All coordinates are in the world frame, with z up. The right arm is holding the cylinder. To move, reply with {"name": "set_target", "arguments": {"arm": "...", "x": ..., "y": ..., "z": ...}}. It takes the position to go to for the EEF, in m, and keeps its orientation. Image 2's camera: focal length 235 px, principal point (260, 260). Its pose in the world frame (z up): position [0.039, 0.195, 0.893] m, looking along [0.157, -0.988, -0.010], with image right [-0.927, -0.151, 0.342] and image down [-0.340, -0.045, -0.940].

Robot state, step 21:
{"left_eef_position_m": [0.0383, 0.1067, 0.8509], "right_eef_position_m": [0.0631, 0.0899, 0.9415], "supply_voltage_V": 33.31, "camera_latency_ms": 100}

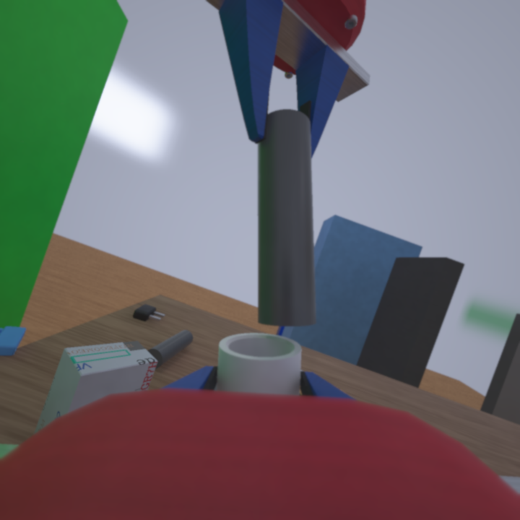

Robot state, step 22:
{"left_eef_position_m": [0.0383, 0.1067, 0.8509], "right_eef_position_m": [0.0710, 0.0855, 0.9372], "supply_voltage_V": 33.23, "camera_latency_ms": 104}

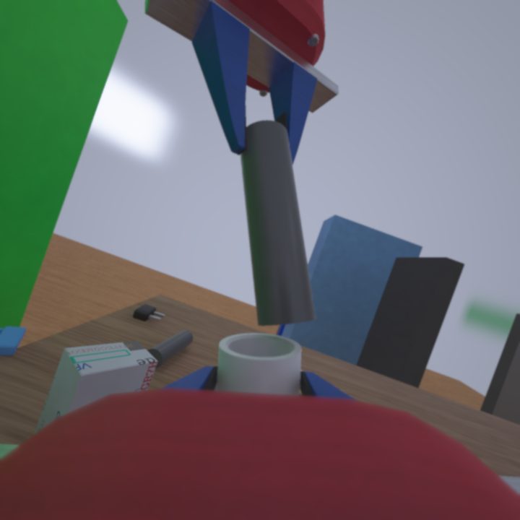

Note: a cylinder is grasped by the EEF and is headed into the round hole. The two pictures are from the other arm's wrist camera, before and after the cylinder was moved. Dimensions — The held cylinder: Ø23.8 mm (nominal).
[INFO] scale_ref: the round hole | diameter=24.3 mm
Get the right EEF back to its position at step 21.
{"name": "set_target", "arguments": {"arm": "right", "x": 0.0631, "y": 0.0899, "z": 0.9415}}
